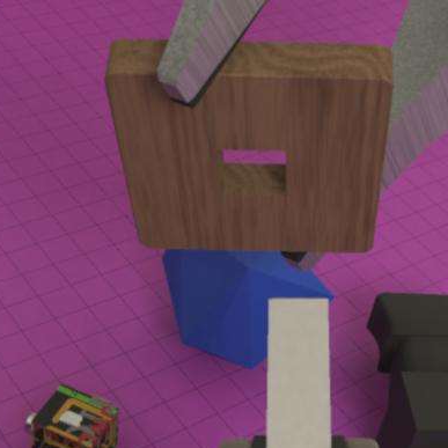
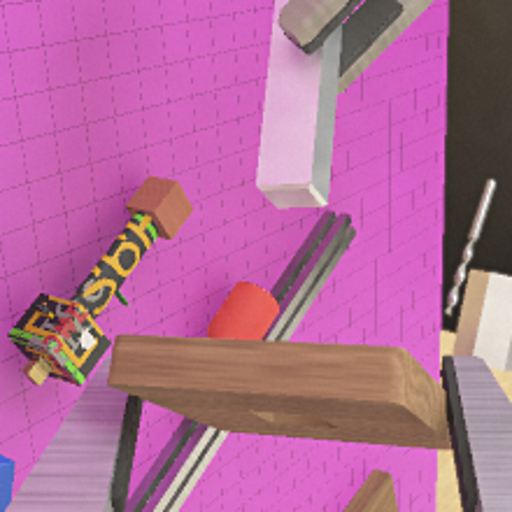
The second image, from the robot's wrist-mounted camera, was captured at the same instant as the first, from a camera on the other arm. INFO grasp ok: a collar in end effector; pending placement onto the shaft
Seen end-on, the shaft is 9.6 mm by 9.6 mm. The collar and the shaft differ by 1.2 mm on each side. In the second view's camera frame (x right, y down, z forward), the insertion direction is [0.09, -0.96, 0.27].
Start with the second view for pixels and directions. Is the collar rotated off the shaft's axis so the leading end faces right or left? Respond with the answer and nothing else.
right

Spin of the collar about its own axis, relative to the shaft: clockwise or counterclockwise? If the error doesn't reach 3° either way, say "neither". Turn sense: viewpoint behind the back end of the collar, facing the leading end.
neither

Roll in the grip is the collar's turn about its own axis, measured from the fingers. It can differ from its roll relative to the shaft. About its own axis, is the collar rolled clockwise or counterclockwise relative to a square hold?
counterclockwise

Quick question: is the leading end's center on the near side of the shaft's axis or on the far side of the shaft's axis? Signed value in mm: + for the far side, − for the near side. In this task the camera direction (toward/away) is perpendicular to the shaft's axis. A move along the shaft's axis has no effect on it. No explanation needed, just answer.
7

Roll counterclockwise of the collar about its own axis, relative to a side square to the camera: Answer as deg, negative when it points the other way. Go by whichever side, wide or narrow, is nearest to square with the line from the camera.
20
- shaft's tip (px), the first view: x=298, y=310
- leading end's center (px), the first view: x=252, y=173
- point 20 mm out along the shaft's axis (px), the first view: x=298, y=215
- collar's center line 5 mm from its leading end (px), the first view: x=253, y=152
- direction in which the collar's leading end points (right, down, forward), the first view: [-0.02, 0.86, -0.52]
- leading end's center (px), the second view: x=300, y=373
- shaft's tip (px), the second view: x=292, y=198
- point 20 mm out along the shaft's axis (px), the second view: x=281, y=313
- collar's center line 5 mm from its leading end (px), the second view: x=296, y=402
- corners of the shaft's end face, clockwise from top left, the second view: x=260, y=190, x=307, y=188, x=322, y=206, x=277, y=208
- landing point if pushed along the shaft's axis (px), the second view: x=313, y=215
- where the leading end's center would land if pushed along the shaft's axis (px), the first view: x=249, y=306

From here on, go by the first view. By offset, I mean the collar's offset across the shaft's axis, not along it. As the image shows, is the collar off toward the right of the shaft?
No

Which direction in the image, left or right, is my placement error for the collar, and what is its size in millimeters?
Left, 8 mm
